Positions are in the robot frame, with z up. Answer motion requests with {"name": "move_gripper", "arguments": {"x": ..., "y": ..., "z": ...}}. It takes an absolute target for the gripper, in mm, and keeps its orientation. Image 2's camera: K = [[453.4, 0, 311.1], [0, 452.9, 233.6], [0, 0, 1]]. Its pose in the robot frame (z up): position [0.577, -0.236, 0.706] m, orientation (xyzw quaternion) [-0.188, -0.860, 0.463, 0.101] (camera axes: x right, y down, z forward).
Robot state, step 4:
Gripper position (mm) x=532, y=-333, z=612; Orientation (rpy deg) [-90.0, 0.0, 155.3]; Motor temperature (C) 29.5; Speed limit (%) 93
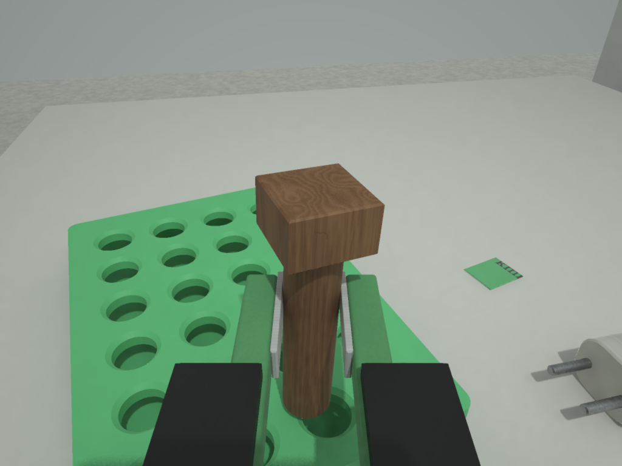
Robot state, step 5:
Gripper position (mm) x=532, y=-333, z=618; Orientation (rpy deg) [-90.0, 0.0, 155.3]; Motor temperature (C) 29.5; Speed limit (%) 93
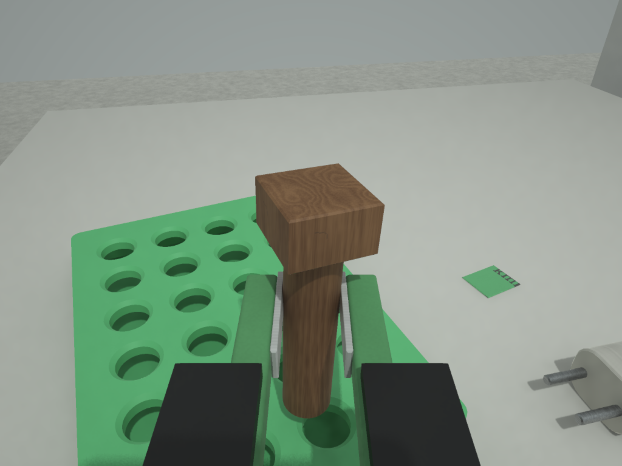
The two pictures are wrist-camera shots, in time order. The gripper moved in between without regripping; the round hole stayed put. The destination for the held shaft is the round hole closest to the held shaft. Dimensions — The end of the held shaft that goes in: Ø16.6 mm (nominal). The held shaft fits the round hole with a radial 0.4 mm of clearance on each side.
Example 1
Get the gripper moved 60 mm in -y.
{"name": "move_gripper", "arguments": {"x": 532, "y": -393, "z": 618}}

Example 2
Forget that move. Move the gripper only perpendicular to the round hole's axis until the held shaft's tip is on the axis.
{"name": "move_gripper", "arguments": {"x": 527, "y": -327, "z": 618}}
